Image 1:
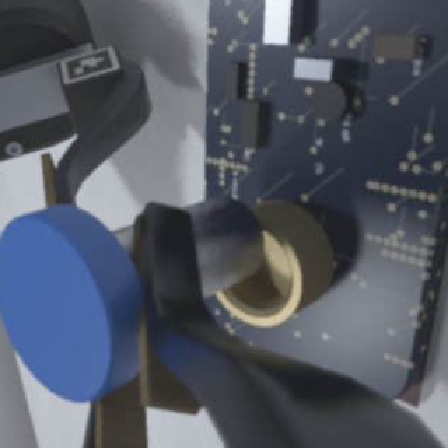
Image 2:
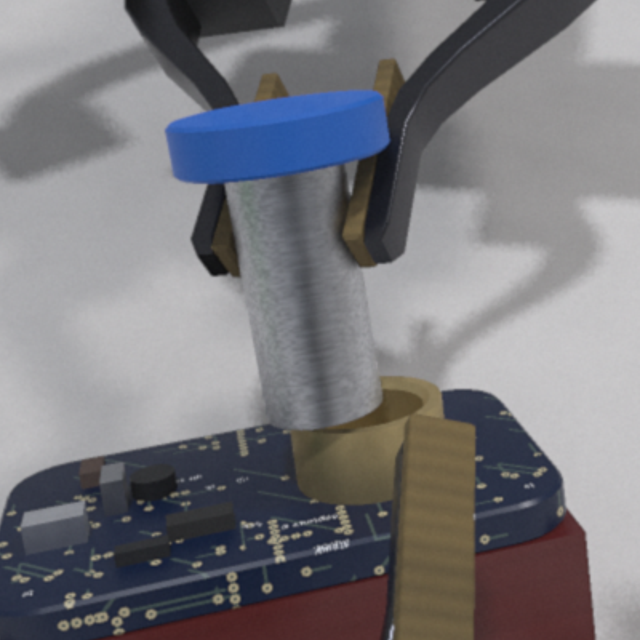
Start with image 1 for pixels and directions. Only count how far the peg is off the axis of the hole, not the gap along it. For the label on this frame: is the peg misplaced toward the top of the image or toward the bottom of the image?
Top

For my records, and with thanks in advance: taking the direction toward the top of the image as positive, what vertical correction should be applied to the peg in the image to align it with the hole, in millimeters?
-6.5 mm

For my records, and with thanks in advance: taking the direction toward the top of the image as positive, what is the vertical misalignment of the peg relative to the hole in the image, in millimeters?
+6.5 mm

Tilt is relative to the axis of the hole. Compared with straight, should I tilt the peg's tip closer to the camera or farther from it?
Closer to the camera.

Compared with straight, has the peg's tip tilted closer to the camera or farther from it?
Farther from the camera.

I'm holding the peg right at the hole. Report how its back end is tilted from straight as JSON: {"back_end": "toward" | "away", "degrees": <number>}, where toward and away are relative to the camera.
{"back_end": "toward", "degrees": 2}
